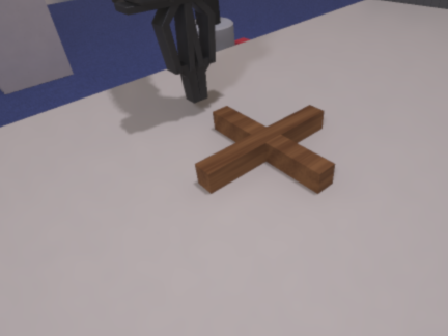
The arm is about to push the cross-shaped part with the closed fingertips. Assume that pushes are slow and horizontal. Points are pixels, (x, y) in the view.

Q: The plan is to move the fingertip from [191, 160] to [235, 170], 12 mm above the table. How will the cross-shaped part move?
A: It slides, and turns counterclockwise by about 20° (seen from above).
